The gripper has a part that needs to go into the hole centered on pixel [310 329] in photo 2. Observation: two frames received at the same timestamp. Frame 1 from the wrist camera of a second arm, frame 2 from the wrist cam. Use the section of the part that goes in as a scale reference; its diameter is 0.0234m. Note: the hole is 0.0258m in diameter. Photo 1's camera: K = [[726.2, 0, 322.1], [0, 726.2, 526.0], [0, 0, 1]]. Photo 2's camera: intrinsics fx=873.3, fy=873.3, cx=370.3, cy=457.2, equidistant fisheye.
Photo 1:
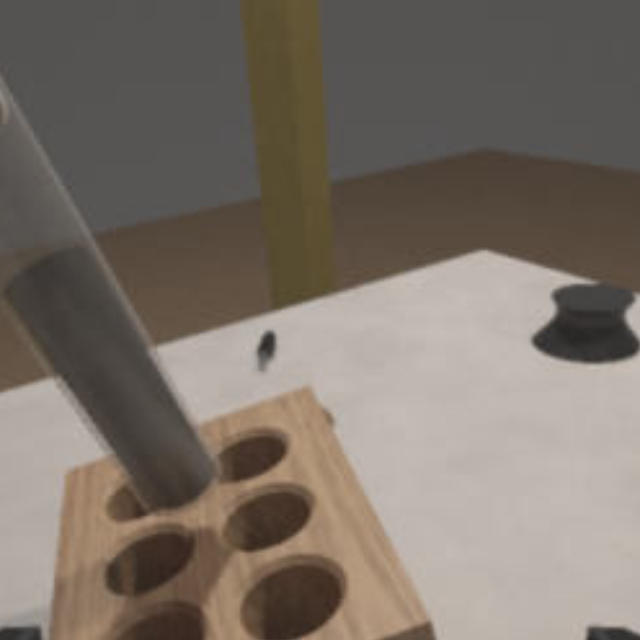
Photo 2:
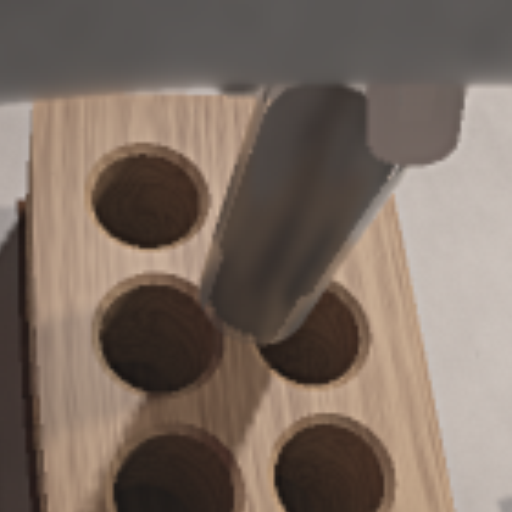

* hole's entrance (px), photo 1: (263, 515)
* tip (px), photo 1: (183, 487)
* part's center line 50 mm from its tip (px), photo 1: (81, 326)
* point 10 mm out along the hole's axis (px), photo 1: (252, 487)
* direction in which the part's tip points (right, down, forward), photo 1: [0.33, 0.67, 0.66]
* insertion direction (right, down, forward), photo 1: [0.25, 0.75, 0.61]
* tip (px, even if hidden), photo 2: (254, 292)
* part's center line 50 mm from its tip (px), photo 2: (309, 180)
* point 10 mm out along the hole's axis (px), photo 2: (324, 312)
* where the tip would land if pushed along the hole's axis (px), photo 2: (236, 322)
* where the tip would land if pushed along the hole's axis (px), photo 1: (204, 531)
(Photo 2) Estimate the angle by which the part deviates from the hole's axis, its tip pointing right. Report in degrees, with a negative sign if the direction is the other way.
4.8
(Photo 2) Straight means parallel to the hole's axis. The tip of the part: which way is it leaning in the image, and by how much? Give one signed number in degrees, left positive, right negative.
-4.8°
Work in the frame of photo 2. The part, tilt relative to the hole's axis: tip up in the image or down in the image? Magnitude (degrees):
up, 4.8°
